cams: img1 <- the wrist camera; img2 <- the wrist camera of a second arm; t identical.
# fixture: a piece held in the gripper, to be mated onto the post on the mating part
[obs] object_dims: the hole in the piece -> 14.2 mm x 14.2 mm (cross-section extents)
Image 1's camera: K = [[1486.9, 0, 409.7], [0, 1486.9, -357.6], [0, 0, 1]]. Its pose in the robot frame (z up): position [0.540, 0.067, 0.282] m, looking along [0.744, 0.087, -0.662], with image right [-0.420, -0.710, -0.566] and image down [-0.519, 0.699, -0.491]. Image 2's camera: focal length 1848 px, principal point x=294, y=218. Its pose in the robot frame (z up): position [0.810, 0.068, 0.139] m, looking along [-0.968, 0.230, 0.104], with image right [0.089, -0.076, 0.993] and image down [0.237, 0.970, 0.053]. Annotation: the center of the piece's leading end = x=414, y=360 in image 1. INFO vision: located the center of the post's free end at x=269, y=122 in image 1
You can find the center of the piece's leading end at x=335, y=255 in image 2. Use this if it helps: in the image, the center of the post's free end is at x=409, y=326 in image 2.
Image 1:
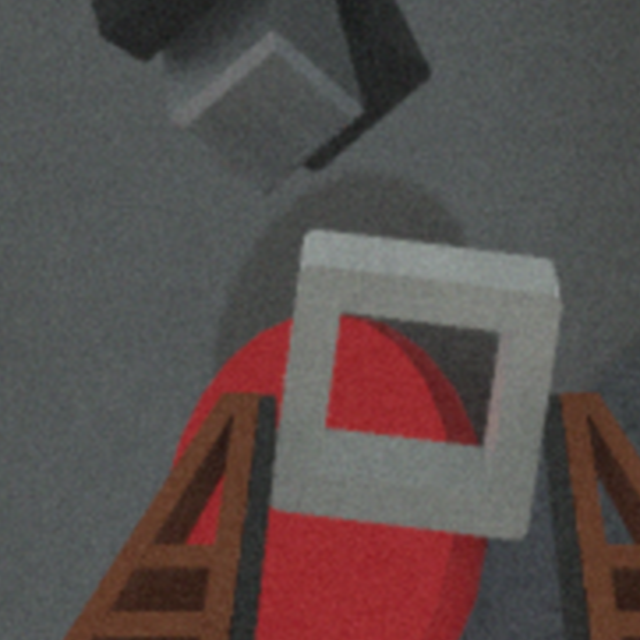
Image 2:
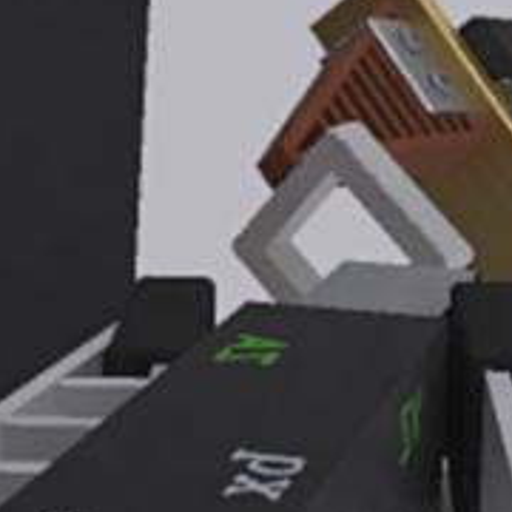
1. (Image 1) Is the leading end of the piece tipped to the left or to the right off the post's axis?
right
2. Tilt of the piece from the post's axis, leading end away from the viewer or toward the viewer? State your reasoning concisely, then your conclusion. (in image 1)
Leading end at x=414, y=360
10 mm back along its center line: x=415, y=433
If it were straight, that would be at x=438, y=455
The difference has a component of 23.5 px toward the viewer
At about 9.48 px/mm, that's 23.5 / 9.48 = 2.5 mm
Its tail end leans asin(2.5 / 10) = 14° that way, so its leading end points away from the viewer
Final answer: away
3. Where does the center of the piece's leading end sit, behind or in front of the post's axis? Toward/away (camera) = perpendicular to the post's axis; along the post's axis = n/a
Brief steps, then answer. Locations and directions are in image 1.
Image 1: leading end at x=414, y=360, post at x=269, y=122
Image 2: leading end at x=335, y=255, post at x=409, y=326
Let g be the gap along the axis, d the offset away from image 1's camera, and s the offset to the right in image 1
s ≈ 8.3 mm
In image 1 it looks 21.8 mm out along the axis: 0.59 g + 0.8 d - 0.04 s = 21.8
In image 2 it looks 1.0 mm out along the axis: 0.33 g - 0.87 d + 0.37 s = 1.0
Solving: g = 22.6 mm, d = 11.0 mm
Final answer: behind
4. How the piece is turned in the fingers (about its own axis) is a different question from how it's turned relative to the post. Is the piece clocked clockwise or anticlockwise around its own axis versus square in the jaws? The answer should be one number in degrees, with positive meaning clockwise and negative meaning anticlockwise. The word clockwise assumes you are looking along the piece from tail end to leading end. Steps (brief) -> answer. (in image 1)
Across its leading end, its midline runs from x=289, y=345 to x=537, y=376
Square in the fingers, that would run from x=288, y=361 to x=539, y=360
So it's rolled about 8° clockwise
Final answer: +8
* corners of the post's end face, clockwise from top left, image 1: x=185, y=126, x=274, y=50, x=351, y=118, x=264, y=192
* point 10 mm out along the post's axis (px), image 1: x=280, y=189
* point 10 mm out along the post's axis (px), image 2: x=429, y=303
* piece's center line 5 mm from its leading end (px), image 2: x=356, y=247
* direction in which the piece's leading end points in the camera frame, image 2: [-0.53, 0.18, -0.83]
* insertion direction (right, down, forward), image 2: [-0.27, 0.20, -0.94]
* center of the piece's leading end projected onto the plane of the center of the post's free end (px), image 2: x=282, y=302
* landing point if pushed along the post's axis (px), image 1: x=370, y=191
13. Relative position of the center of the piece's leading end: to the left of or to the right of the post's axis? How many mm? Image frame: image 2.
left, 13.7 mm
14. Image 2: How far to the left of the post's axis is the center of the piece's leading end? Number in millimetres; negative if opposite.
+13.7
